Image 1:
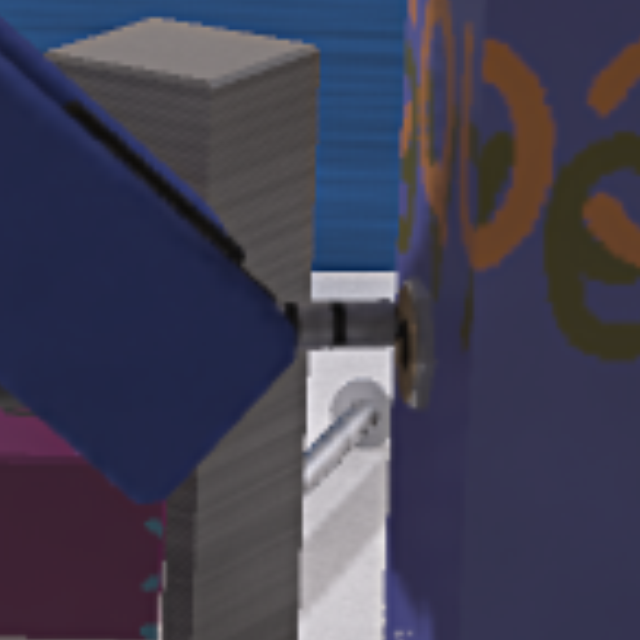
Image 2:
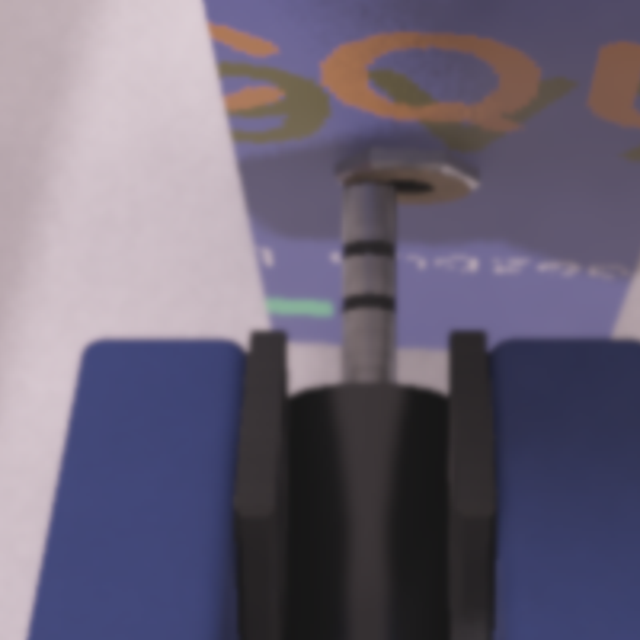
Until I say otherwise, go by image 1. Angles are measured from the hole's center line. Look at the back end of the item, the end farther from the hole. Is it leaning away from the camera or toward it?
Toward it
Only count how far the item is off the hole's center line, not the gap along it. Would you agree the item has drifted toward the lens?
No
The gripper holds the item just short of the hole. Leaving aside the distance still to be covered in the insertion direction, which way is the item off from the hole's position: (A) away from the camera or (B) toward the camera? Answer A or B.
A
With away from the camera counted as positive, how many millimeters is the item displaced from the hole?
2.1 mm
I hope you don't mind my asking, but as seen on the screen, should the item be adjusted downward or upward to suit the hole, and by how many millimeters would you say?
Downward, 1.5 mm
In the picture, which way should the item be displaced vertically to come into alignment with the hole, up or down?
Down
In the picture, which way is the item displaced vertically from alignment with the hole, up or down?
Up
